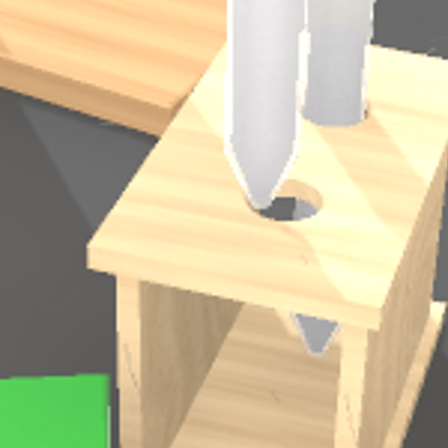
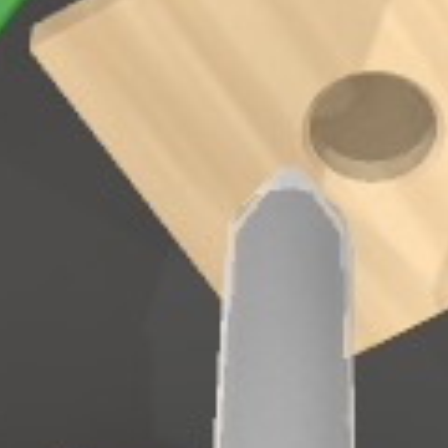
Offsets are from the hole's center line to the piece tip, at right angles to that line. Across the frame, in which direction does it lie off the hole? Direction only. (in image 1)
left
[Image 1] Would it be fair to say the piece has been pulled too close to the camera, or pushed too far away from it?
pulled
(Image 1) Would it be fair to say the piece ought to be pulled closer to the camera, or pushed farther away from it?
pushed
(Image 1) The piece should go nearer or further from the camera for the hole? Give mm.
Further, 5.7 mm.
